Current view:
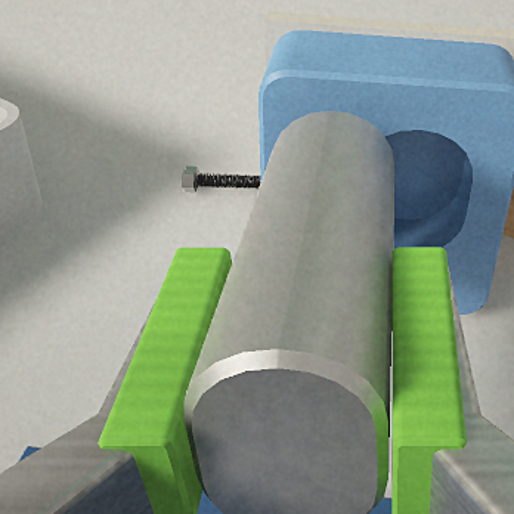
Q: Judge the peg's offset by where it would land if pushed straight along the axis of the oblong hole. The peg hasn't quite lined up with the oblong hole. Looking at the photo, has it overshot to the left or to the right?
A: It has overshot to the left.

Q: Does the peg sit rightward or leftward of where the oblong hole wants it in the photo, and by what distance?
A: Leftward, 14.6 mm

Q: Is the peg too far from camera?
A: No

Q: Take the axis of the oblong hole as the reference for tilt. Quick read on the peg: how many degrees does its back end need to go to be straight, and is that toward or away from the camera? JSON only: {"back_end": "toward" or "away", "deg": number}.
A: {"back_end": "away", "deg": 3.8}

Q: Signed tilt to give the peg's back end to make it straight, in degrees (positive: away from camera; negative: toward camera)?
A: +3.8°

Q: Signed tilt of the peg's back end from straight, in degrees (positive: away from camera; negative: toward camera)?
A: -3.8°

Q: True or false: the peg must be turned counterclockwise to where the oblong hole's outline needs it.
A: False

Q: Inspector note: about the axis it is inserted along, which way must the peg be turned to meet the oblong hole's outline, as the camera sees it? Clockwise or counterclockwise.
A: clockwise
